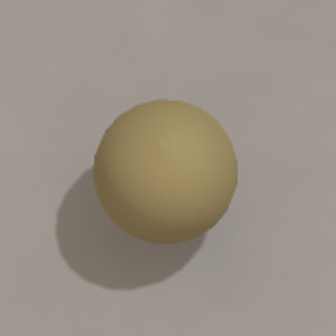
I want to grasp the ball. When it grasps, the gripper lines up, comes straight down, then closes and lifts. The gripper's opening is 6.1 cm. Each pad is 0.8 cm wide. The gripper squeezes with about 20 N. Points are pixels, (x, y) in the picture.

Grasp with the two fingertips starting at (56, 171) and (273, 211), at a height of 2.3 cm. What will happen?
It's held firmly, and lifts cleanly.
